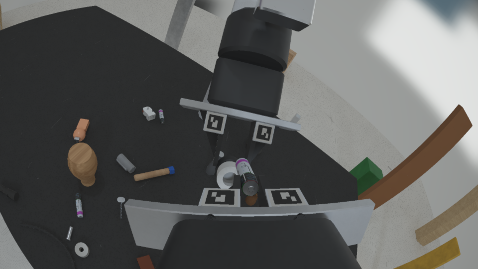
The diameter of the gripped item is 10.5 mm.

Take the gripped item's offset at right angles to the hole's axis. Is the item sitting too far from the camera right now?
No
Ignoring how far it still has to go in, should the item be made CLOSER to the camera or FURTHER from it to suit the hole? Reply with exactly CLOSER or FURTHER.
FURTHER
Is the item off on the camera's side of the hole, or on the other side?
the camera's side
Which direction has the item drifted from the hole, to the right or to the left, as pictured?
It has drifted to the right.
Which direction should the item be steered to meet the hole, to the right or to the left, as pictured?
It should be steered to the left.
